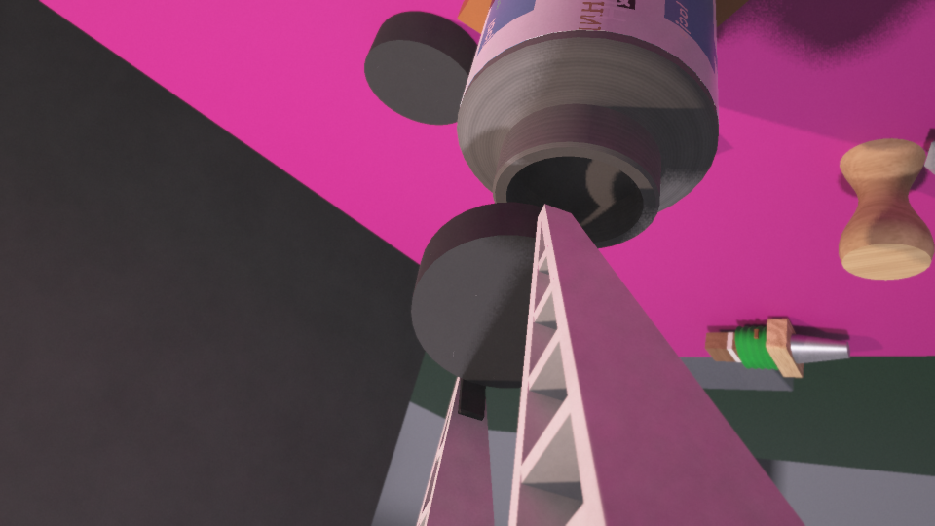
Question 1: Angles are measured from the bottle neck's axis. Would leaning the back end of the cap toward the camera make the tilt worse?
Yes
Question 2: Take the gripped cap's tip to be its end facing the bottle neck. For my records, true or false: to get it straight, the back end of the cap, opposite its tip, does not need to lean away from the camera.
False
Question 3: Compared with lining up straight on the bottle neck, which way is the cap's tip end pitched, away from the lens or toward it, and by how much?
Away from the lens, 24.3°
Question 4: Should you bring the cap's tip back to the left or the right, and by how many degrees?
The right, 7.4°
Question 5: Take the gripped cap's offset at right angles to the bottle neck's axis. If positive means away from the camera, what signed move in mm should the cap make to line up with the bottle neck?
-17.2 mm
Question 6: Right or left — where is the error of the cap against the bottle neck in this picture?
Left
